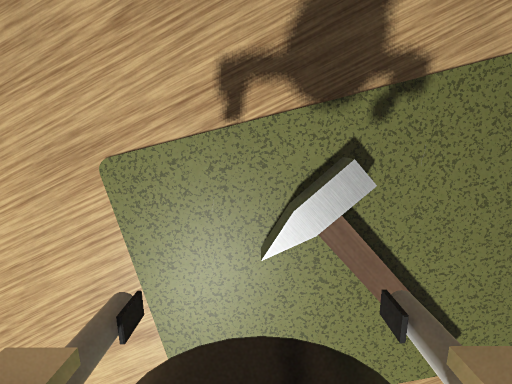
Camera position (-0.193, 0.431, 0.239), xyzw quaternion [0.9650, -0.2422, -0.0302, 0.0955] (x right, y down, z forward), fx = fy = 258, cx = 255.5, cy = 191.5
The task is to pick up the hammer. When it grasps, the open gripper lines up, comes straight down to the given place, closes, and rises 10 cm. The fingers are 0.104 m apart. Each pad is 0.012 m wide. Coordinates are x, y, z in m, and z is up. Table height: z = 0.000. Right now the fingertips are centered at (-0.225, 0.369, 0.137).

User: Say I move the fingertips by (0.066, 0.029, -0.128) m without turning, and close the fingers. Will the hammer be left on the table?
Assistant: Yes
